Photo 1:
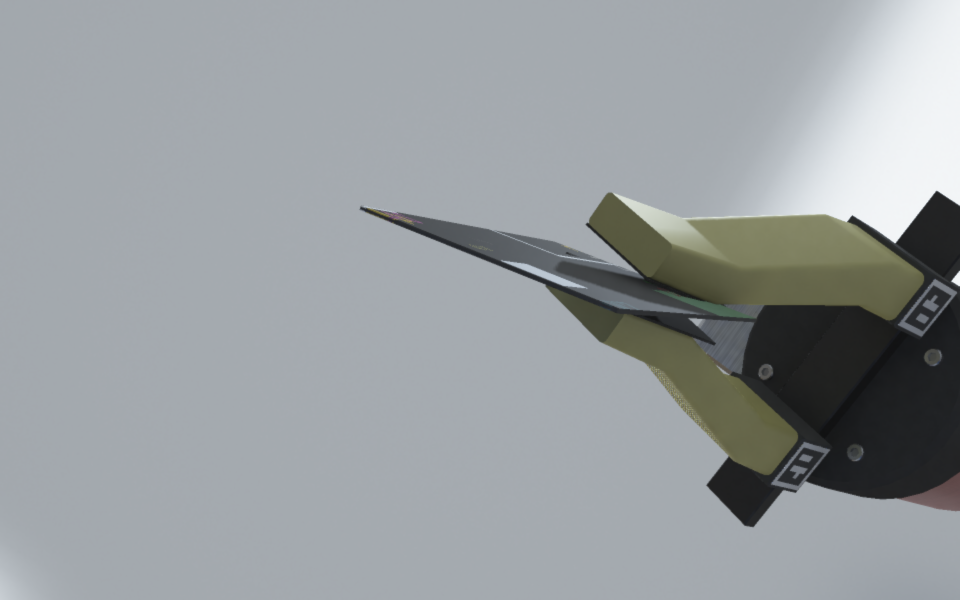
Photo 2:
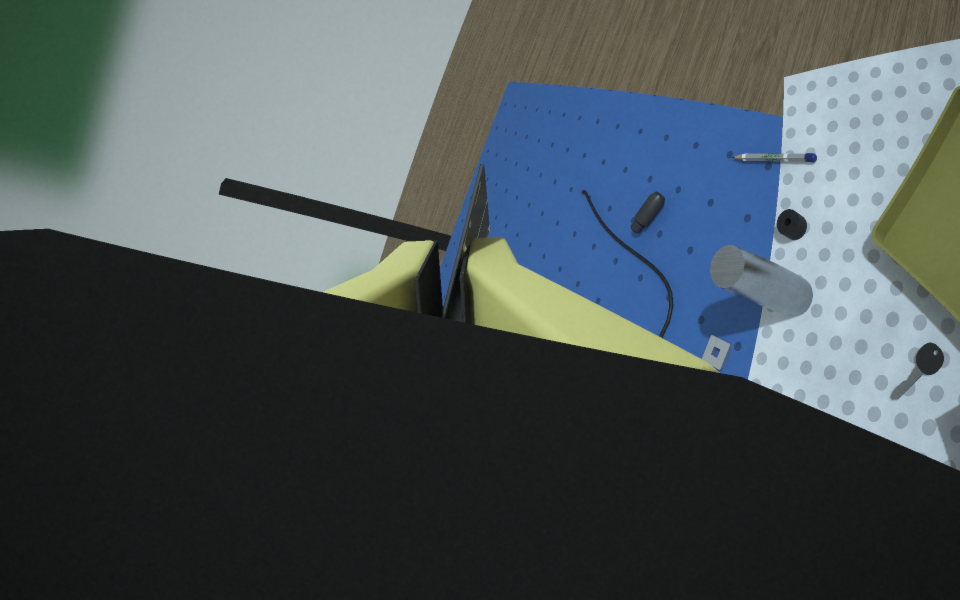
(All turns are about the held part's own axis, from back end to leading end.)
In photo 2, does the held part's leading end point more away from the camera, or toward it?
Away

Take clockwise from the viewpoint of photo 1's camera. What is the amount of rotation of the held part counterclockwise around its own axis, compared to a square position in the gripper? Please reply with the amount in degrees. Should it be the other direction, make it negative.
17

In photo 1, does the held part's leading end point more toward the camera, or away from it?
Toward
